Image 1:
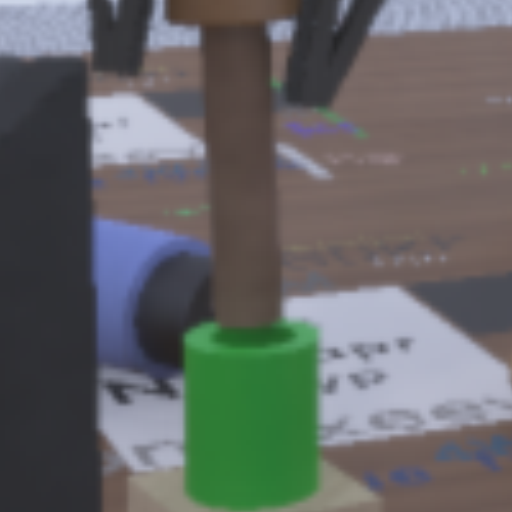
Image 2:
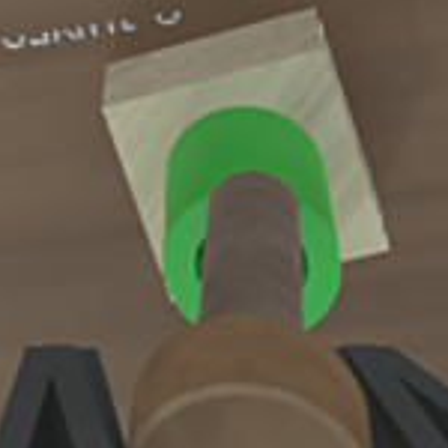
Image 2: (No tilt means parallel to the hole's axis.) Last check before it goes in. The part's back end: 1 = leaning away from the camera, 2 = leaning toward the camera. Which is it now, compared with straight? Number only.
2
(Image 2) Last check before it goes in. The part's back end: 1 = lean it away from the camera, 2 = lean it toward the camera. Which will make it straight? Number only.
1
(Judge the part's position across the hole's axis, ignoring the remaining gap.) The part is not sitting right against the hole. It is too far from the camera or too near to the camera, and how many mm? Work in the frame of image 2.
Too near to the camera, by 5.2 mm.
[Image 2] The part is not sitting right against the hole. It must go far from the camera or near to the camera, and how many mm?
Far from the camera, by 5.2 mm.
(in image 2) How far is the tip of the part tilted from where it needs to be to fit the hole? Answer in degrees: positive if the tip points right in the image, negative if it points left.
+2°
